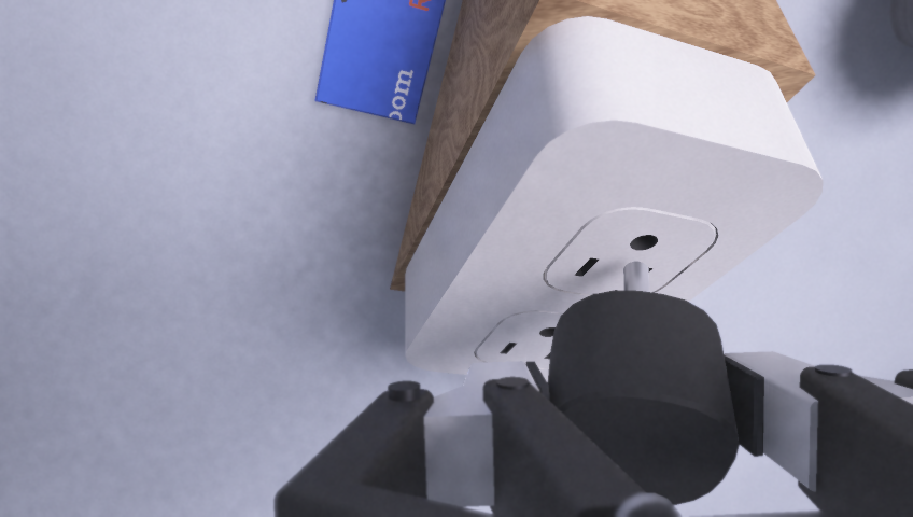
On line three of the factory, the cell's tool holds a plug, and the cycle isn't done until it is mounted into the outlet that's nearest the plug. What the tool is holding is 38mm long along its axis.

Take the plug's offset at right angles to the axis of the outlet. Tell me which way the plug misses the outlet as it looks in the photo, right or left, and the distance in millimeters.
Left, 0.8 millimeters
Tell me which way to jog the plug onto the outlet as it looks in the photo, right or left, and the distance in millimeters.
Right, 0.8 millimeters
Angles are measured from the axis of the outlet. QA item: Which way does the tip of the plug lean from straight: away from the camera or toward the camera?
The tip leans 19° away from the camera.
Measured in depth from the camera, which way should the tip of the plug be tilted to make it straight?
Toward the camera
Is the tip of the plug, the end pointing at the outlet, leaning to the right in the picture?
Yes
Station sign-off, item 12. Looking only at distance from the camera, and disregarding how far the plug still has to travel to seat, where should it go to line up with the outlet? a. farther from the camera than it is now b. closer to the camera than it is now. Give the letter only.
b
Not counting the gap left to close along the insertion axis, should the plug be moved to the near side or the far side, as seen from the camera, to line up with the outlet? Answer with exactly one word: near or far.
near
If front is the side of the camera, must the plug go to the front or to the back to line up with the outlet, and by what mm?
To the front, 5.4 mm.
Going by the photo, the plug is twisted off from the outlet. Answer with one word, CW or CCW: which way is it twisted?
CCW
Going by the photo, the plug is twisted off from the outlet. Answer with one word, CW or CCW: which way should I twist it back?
CW
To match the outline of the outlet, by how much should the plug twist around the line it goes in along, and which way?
Clockwise, 20°.
